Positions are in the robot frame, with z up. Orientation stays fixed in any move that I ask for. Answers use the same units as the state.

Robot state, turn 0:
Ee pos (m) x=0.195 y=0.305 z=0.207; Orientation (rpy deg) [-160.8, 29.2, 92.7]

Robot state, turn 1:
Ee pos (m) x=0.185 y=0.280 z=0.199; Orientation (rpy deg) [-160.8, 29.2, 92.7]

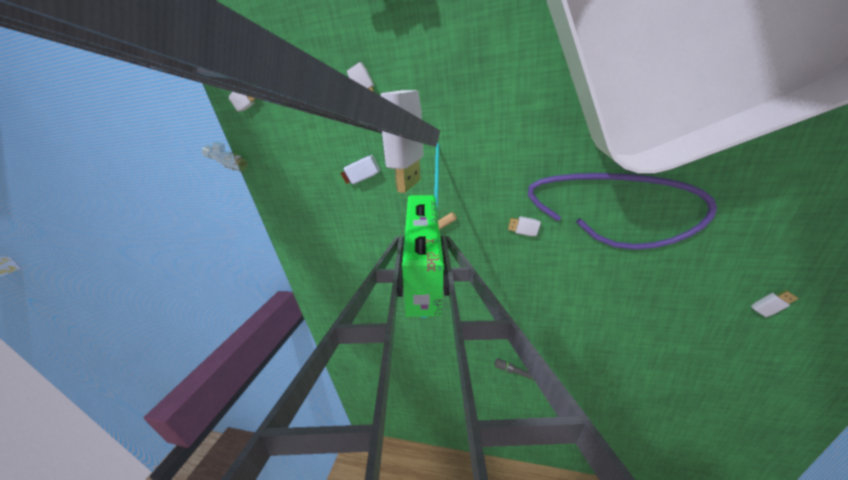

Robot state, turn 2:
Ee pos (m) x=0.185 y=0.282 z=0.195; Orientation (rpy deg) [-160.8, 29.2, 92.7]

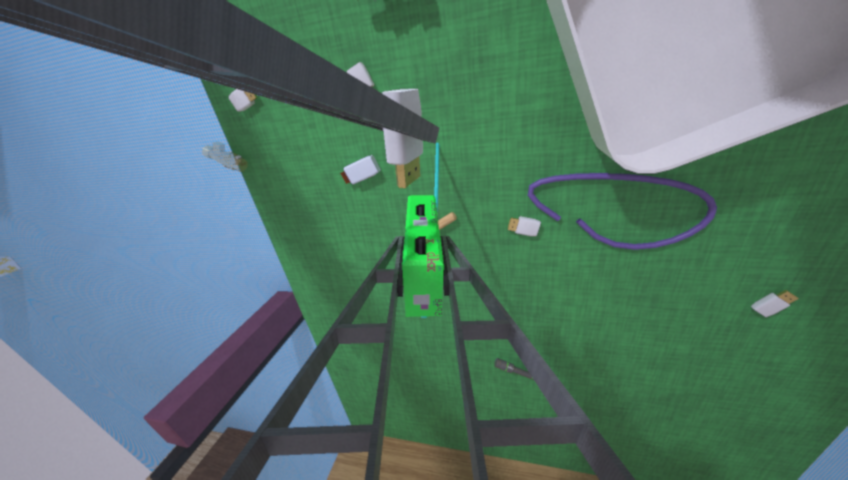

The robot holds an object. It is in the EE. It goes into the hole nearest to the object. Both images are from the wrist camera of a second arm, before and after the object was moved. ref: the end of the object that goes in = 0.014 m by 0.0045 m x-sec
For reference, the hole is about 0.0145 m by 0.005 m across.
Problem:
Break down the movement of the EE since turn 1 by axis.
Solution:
x=0.000 y=0.002 z=-0.004

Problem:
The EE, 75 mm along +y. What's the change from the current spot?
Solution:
x=0.000 y=0.075 z=0.000

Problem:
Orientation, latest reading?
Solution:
[-160.8, 29.2, 92.7]
